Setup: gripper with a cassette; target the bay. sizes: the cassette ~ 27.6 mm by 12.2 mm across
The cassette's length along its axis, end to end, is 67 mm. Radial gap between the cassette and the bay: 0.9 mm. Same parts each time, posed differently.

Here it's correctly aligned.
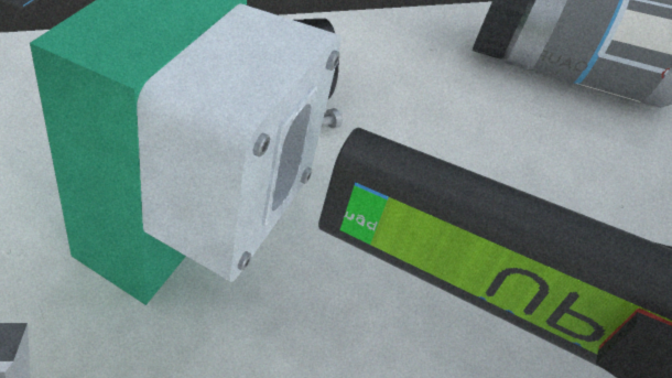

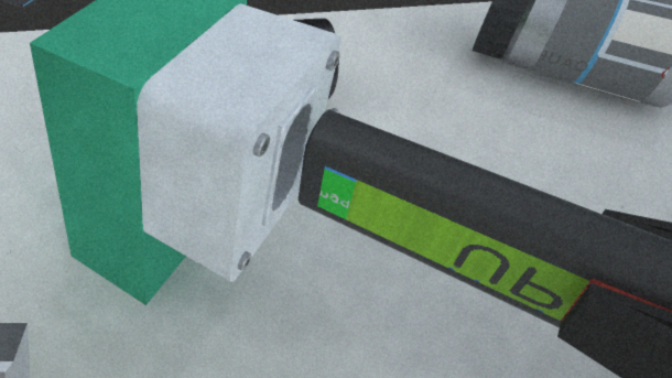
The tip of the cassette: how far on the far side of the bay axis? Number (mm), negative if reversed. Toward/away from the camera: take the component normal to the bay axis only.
0.5
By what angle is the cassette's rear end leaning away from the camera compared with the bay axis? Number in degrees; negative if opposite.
0
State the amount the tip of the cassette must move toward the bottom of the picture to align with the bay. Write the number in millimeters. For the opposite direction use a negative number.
2.2
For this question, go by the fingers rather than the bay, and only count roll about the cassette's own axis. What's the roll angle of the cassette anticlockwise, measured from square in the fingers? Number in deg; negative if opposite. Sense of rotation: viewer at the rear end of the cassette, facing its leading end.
9

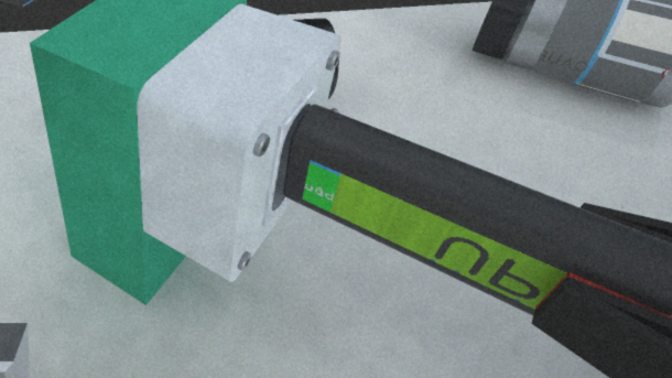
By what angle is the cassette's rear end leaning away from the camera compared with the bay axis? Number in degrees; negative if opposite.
2
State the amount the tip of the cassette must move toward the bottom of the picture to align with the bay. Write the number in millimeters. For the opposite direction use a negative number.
2.2
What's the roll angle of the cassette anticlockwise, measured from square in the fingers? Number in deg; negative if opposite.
6

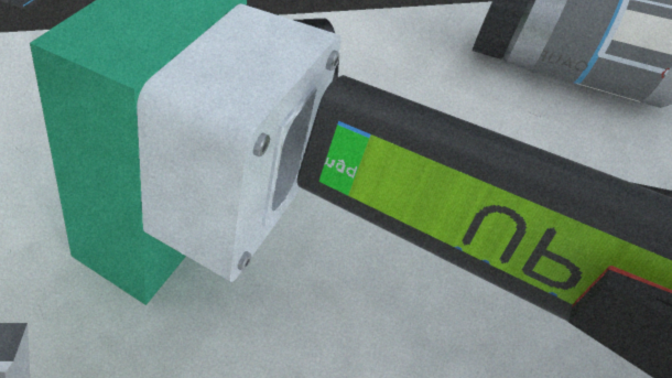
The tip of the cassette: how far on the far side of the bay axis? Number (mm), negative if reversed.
-2.5
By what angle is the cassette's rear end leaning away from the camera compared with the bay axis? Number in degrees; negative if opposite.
-3
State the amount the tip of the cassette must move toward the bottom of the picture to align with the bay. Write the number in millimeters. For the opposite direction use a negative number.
8.1
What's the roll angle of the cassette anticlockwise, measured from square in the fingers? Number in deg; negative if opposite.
-16

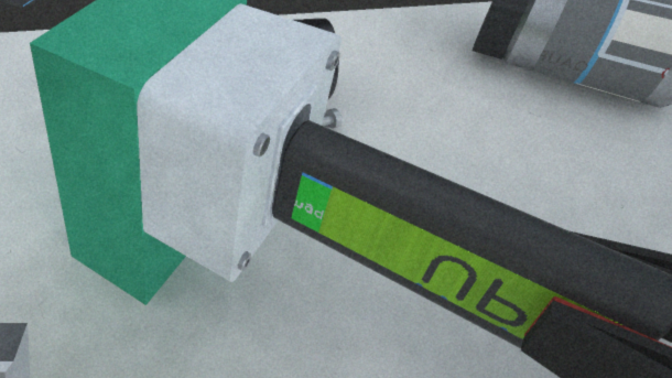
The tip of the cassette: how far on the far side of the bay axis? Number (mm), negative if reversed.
0.8
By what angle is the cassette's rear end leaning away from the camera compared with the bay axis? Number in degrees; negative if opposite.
0
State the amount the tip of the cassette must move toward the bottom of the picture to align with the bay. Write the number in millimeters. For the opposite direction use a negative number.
-2.4
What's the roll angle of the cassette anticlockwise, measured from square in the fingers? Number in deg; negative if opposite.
0

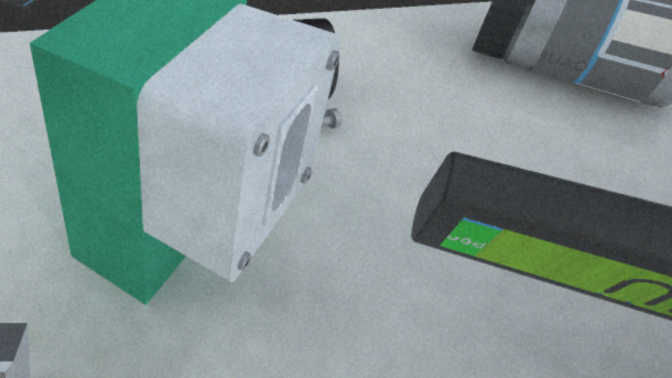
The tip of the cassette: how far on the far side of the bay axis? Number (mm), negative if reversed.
1.8
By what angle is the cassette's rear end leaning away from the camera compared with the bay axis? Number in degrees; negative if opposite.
10
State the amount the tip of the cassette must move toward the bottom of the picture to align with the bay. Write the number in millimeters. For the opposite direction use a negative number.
4.2

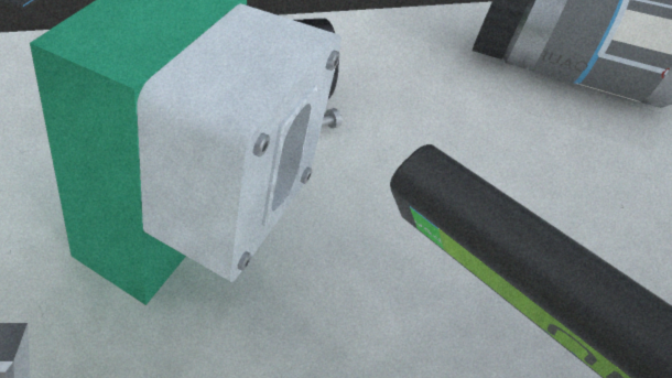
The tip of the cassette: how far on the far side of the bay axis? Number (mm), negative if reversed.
4.3
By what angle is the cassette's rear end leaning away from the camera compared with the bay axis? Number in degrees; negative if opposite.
-16
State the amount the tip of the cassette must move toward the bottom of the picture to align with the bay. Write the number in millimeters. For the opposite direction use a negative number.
6.2

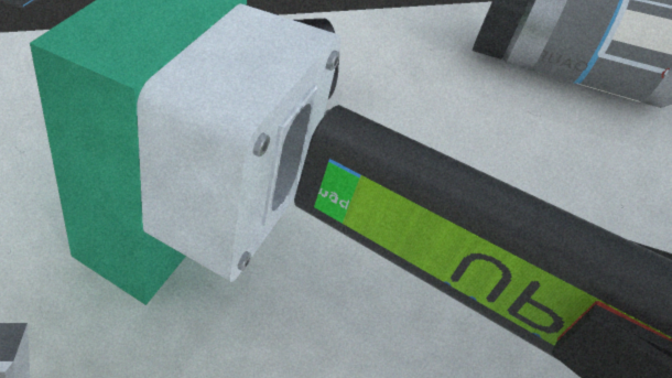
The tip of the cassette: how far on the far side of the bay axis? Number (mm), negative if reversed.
-2.9
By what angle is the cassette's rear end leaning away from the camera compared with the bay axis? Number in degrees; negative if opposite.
-2
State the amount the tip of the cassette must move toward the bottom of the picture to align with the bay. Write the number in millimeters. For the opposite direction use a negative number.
2.7
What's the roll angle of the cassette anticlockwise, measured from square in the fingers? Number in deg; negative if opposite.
0
